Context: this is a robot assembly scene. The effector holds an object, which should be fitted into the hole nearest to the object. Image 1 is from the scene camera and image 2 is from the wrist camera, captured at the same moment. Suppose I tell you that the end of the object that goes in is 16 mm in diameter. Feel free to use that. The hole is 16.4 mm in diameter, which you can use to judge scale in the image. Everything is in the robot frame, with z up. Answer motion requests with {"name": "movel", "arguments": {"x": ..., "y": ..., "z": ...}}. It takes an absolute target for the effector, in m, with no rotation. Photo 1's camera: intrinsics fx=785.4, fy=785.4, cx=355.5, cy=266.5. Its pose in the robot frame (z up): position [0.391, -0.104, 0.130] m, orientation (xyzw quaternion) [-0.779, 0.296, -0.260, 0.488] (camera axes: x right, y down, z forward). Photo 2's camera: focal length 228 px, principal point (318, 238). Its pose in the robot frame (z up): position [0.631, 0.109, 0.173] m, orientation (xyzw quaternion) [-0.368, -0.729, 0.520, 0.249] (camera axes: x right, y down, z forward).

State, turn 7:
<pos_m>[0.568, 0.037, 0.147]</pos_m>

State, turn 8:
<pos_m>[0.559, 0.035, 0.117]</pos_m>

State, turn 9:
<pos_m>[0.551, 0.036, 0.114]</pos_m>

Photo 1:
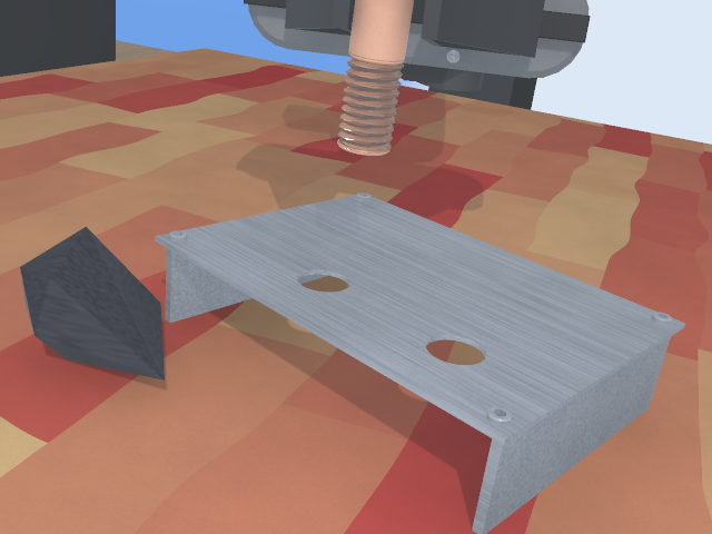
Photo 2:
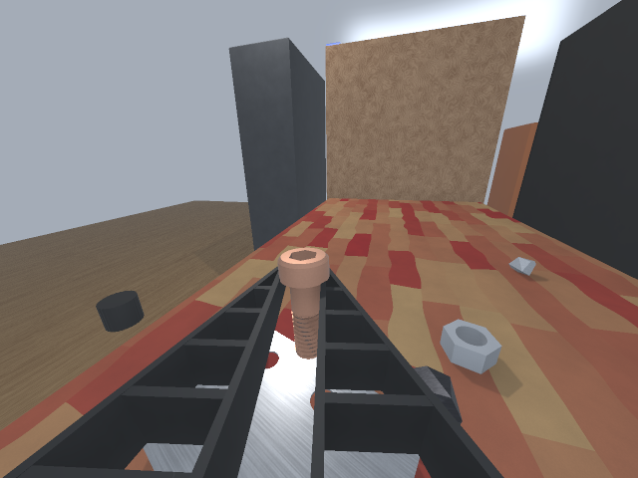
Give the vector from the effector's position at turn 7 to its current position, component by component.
[-0.017, -0.001, -0.033]
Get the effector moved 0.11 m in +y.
{"name": "movel", "arguments": {"x": 0.551, "y": 0.146, "z": 0.114}}
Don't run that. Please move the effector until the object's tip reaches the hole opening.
{"name": "movel", "arguments": {"x": 0.545, "y": 0.041, "z": 0.071}}
